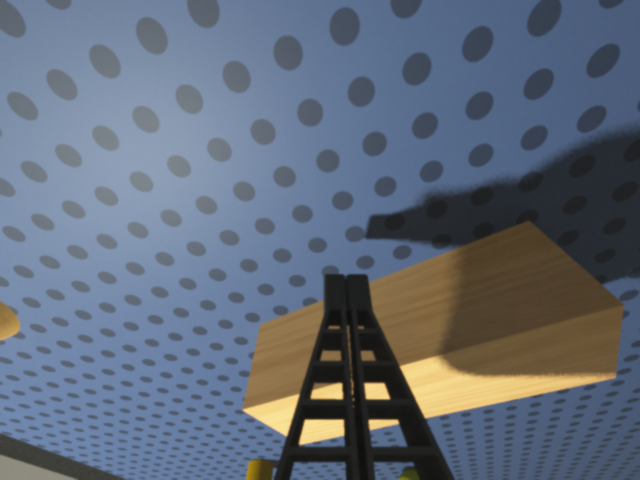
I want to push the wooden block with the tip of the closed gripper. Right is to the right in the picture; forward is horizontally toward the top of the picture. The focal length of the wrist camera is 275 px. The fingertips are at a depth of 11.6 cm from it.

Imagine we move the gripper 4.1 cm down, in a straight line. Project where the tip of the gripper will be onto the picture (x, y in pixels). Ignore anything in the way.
[339, 228]

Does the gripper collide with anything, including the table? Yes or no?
Yes
